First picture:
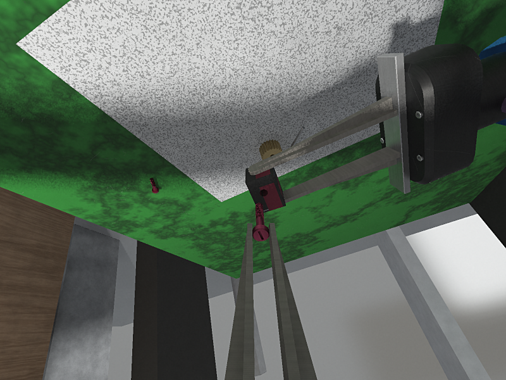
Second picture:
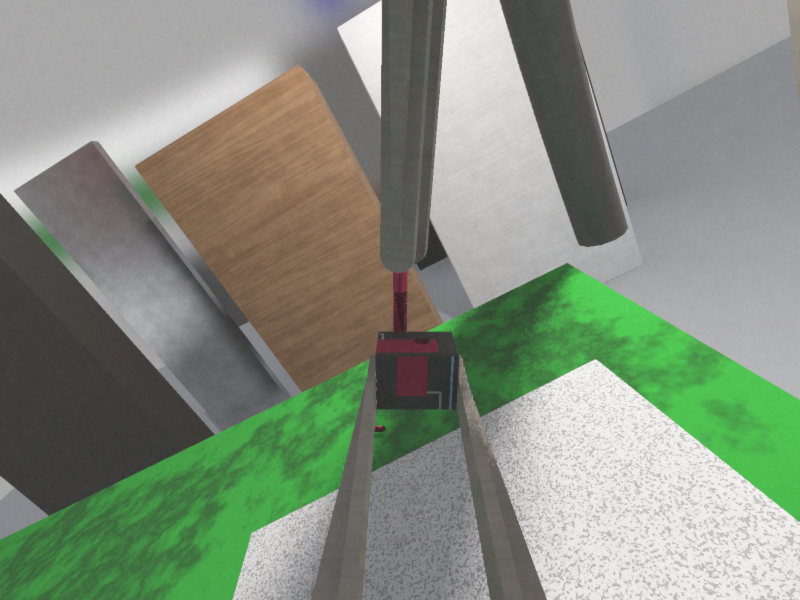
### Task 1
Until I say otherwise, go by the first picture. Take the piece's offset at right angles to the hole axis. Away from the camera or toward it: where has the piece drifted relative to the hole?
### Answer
Away from it
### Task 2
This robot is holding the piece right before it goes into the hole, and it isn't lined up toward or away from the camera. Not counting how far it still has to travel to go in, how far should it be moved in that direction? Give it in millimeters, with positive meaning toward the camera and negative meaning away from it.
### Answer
+10.5 mm
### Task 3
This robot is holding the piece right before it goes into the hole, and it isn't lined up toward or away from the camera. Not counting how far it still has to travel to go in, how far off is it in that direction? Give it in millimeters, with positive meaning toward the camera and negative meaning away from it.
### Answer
-10.5 mm
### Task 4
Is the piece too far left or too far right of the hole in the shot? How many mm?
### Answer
Left, 4.3 mm
